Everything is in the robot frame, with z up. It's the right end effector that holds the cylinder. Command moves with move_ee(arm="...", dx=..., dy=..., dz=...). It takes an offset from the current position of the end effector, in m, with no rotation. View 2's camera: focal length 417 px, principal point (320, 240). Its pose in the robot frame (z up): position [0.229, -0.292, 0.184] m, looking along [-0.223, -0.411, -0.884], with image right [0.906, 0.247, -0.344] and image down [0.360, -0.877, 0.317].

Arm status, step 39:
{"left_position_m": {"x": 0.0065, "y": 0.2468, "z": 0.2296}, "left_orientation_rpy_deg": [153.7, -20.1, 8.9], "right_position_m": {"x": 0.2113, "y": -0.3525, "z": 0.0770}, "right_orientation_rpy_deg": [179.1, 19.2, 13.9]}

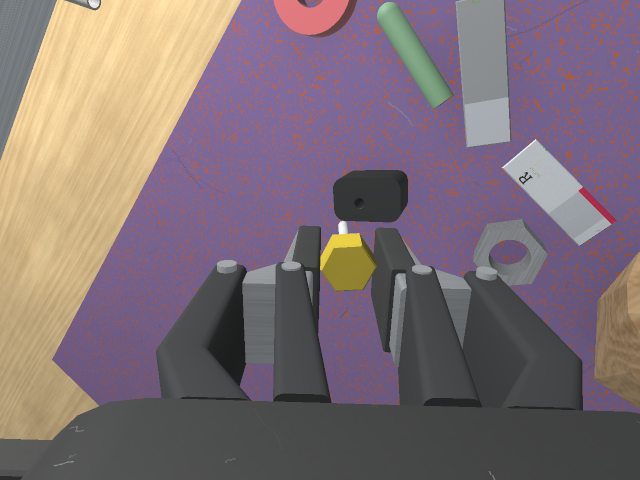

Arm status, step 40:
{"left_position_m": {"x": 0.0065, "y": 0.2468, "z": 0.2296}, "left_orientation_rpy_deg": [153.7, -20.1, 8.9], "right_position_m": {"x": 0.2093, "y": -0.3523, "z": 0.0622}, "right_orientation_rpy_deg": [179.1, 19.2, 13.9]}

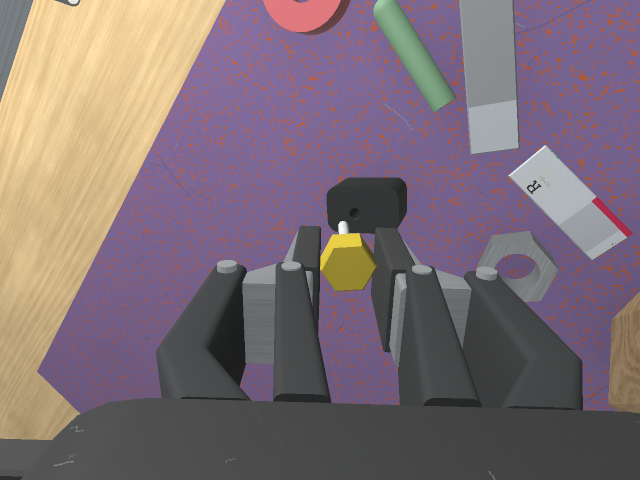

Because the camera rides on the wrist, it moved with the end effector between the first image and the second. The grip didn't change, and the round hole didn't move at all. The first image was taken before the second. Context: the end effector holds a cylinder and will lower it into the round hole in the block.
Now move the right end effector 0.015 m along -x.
move_ee(arm="right", dx=-0.0150, dy=0.0000, dz=0.0000)

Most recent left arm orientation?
[153.7, -20.1, 8.9]
